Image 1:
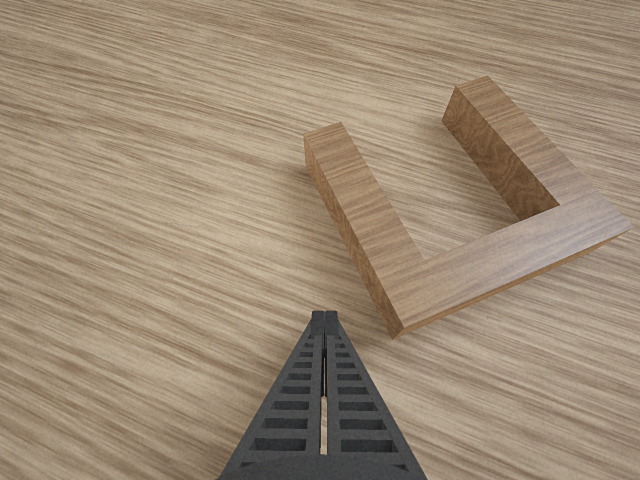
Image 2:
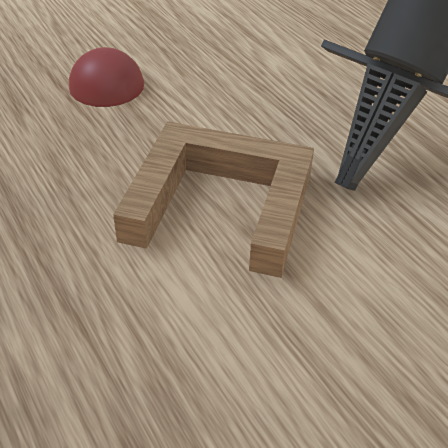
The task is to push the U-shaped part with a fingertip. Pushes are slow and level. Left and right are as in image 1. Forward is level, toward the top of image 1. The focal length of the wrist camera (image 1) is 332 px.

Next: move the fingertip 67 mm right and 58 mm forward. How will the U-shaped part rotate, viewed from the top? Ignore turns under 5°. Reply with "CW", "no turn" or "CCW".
no turn

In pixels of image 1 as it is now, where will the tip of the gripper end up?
(447, 221)

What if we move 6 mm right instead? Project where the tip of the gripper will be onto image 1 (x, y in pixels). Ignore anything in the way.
(338, 331)

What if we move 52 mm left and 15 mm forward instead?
(217, 299)

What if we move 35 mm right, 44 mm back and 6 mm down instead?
(408, 441)

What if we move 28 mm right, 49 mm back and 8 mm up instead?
(401, 458)

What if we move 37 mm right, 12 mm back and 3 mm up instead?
(408, 357)

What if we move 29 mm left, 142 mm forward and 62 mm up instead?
(262, 10)
